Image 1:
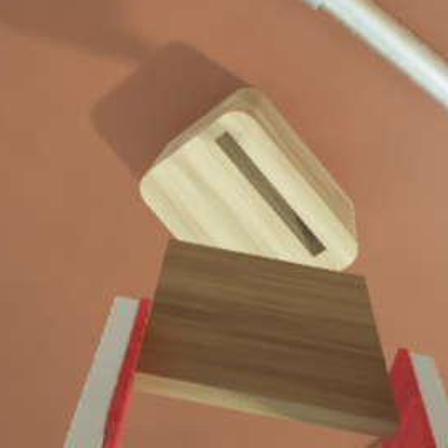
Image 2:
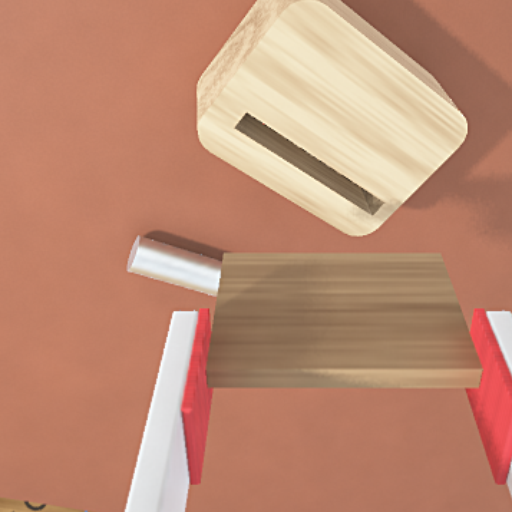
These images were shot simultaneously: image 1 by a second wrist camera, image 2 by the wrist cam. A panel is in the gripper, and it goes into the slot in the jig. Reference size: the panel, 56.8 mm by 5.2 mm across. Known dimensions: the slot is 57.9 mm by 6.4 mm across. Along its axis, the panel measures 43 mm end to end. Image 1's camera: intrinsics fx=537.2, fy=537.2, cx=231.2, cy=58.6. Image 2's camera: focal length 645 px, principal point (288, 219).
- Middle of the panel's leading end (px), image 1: (265, 263)
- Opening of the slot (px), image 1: (270, 195)
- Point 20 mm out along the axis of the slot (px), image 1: (265, 223)
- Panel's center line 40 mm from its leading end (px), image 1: (264, 391)
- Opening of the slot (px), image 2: (313, 167)
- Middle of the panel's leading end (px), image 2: (331, 260)
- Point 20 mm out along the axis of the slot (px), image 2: (324, 202)
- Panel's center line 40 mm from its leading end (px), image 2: (342, 367)
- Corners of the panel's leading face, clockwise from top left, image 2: (223, 252), (440, 252), (438, 268), (224, 268)
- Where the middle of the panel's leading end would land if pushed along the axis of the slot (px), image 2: (306, 173)
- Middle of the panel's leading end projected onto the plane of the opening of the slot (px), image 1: (277, 191)

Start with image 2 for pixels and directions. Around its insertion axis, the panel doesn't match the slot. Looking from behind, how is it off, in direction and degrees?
Counter-clockwise by 38°

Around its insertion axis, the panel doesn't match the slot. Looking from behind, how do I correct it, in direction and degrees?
Clockwise by 38°

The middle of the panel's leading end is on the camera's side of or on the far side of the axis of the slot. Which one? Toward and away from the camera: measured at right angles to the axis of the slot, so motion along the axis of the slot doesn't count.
Far side

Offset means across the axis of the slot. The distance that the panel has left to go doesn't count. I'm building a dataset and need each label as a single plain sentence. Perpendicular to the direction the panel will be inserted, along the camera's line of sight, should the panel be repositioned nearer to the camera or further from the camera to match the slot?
It should be repositioned nearer to the camera.

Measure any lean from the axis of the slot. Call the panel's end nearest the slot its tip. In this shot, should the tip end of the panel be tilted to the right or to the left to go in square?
It should be tilted to the left.

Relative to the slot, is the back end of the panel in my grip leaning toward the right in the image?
No

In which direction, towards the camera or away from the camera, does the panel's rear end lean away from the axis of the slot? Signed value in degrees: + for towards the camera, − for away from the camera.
7

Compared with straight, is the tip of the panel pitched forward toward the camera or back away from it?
The tip is pitched back away from the camera.

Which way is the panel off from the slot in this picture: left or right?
left

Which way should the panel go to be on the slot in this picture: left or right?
right
